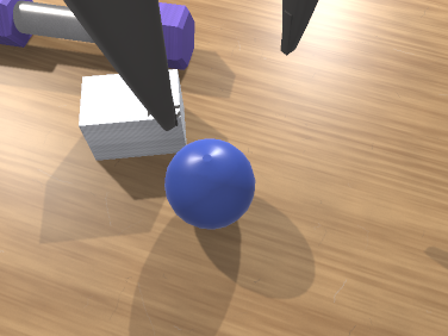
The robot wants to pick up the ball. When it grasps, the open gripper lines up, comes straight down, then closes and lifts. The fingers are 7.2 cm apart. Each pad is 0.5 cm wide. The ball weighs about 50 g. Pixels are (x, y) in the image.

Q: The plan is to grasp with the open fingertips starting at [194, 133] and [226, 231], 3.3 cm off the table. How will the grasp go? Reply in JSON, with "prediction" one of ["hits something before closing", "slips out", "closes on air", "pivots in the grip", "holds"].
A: {"prediction": "holds"}
